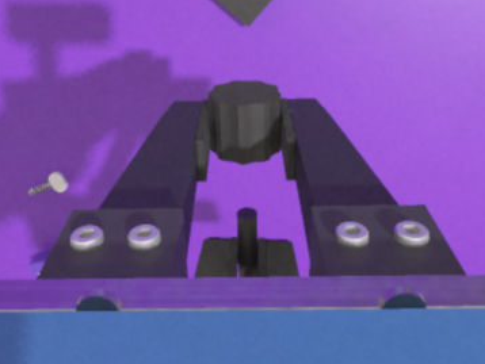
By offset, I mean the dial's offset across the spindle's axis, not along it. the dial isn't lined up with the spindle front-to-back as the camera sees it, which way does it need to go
back, away from the camera

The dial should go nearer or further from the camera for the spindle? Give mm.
Further, 2.7 mm.
